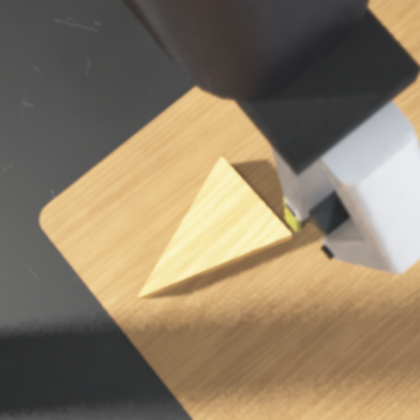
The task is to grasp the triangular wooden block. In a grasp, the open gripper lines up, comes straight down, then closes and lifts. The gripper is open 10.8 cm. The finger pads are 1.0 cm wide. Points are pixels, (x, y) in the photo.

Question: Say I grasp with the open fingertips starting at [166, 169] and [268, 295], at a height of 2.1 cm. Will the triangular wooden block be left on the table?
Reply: No.
